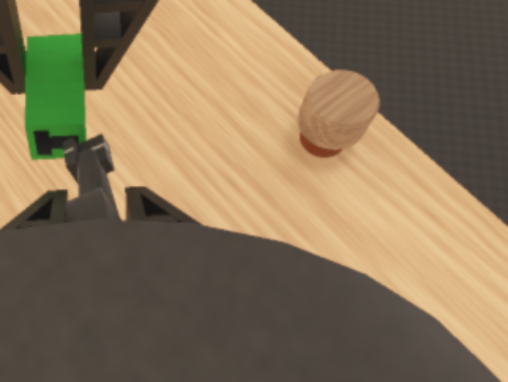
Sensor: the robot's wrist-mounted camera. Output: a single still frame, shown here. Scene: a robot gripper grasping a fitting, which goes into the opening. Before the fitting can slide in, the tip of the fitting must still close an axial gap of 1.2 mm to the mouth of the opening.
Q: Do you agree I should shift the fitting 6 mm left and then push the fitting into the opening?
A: No. Tilt the fitting's back end 4° left and 17° away from the camera, pivoting on its tip. Roll it 23° clockwise, as seen from its back end. Then make that move, and push it straight in.
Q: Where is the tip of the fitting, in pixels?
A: [88, 146]
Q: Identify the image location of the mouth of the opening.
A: [57, 142]
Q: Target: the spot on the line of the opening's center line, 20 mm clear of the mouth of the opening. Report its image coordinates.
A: [57, 229]
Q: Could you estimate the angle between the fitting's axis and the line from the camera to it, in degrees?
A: 39°
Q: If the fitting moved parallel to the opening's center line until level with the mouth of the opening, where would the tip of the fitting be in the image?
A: [88, 141]
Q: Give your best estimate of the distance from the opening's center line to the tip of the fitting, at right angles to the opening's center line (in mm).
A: 6 mm
